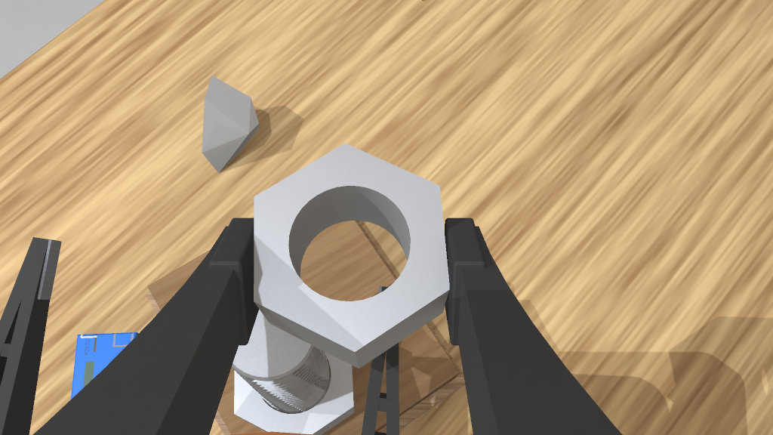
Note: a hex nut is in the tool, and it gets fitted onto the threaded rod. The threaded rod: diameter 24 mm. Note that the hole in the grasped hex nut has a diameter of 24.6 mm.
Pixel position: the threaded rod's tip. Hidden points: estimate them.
(267, 330)
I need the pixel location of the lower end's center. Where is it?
(354, 270)
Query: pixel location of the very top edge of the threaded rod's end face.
(270, 286)
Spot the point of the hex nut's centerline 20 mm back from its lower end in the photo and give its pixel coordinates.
(349, 242)
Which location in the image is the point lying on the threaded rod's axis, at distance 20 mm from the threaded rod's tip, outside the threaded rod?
(256, 310)
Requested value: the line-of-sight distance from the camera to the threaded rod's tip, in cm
17.3 cm
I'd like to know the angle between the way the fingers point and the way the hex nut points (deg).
43.6°
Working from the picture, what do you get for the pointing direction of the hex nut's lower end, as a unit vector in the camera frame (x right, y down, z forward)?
[0.00, 0.36, 0.93]
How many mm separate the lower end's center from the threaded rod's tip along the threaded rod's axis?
Hard to tell from nearly end-on: about 7 to 25 mm. A look from the side would help.
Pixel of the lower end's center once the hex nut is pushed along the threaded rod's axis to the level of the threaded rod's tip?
(354, 284)
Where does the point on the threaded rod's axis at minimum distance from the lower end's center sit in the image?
(261, 319)
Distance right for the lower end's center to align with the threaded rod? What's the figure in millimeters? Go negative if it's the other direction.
-20
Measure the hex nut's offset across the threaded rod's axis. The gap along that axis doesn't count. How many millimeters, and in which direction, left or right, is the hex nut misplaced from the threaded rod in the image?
20 mm, right
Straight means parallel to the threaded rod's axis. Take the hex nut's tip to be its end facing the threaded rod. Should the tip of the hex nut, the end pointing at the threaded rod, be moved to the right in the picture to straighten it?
No
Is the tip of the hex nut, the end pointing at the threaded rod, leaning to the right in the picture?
Yes
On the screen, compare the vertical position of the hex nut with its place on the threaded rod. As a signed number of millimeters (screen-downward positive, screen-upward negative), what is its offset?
-11 mm
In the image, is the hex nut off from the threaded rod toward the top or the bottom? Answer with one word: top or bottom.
top
